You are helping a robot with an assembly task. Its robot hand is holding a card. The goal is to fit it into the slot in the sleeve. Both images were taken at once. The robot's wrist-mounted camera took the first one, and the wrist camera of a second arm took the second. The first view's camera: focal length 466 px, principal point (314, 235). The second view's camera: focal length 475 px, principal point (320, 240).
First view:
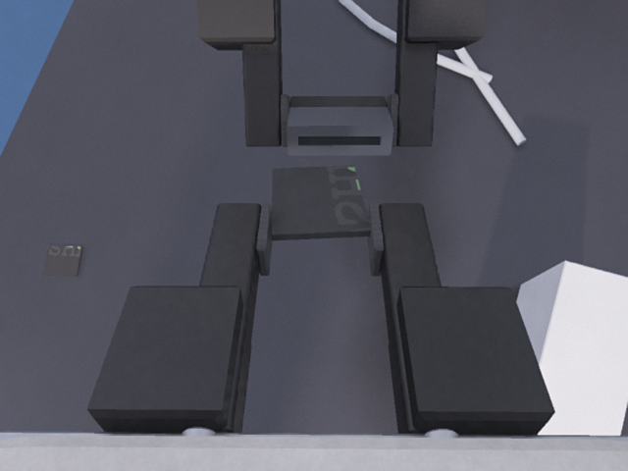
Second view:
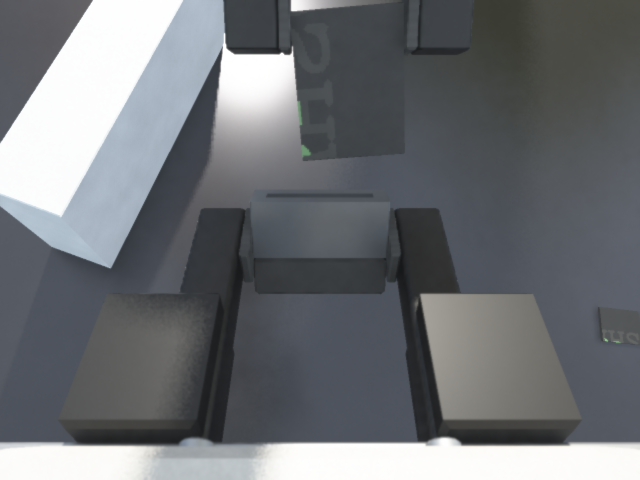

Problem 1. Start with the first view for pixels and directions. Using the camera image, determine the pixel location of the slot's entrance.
(339, 140)
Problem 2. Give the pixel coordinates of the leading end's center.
(313, 169)
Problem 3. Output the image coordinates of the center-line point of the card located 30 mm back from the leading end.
(321, 230)
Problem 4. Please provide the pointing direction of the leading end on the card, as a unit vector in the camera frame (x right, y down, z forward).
[-0.06, -0.61, 0.79]
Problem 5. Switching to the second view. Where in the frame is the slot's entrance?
(319, 195)
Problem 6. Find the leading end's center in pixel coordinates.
(353, 156)
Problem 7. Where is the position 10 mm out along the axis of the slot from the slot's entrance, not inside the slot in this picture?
(319, 152)
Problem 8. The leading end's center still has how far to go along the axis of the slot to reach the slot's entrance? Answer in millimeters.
8.0 mm
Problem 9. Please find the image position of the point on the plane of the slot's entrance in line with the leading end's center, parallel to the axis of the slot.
(352, 188)
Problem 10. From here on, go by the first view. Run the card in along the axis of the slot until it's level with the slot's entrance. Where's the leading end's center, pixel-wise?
(313, 156)
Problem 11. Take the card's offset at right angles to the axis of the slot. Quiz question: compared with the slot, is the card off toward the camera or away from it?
Away from it
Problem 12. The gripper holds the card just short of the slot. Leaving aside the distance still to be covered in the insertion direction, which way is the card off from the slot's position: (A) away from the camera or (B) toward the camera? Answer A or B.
A
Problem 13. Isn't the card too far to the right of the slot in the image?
No
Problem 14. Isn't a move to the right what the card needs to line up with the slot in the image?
Yes
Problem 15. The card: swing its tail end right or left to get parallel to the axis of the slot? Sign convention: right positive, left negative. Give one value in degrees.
-4
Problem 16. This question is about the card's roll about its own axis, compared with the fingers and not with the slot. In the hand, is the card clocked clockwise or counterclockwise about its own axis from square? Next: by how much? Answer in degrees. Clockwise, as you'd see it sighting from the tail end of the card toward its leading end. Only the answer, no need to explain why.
0 degrees
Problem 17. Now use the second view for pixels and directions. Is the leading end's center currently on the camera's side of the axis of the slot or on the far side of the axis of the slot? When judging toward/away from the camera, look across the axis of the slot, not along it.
far side
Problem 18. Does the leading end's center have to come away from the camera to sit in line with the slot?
no
